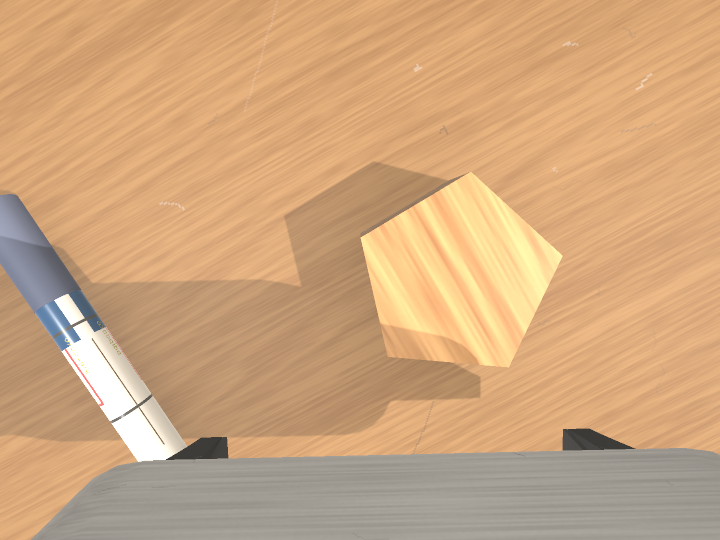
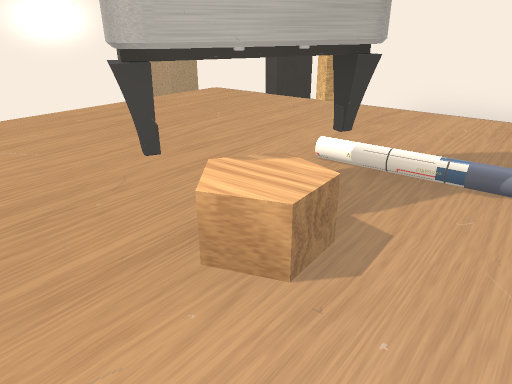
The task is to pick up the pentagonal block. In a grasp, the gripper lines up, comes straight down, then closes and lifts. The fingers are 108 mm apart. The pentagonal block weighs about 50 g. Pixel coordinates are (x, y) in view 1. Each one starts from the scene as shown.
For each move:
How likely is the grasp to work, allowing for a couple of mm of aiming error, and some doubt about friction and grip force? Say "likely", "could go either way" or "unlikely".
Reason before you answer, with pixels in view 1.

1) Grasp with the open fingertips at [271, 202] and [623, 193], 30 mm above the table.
Way in: clear.
The fingers overlap it by 4 mm from their tips.
They meet a corner or a slope.
That's too steep for friction to hold.
Answer: unlikely

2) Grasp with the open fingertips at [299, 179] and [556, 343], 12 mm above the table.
Way in: clear.
The fingers overlap it by 21 mm from their tips.
Width at the pads: 58 mm
Once gripped, the pads press on it about 15° from head-on.
Weight: about 50 g
Center of mass: [447, 272], 3 mm horizontally from the middle of where it's gripped
The pads can hold that.
Answer: likely

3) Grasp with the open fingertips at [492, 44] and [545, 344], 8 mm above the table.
Way in: clear.
The fingers overlap it by 26 mm from their tips.
They meet a corner or a slope.
That's too steep for friction to hold.
Answer: unlikely

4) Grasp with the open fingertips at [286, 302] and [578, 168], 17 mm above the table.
Way in: clear.
The fingers overlap it by 16 mm from their tips.
Width at the pads: 48 mm
Once gripped, the pads press on it about 20° from head-on.
Weight: about 50 g
Center of mass: [447, 272], 14 mm horizontally from the middle of where it's gripped
The pads can hold that.
Answer: likely

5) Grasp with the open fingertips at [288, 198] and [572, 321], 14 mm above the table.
Way in: clear.
The fingers overlap it by 19 mm from their tips.
Width at the pads: 58 mm
Once gripped, the pads press on it head-on.
Weight: about 50 g
Center of mass: [447, 272], 5 mm horizontally from the middle of where it's gripped
The pads can hold that.
Answer: likely
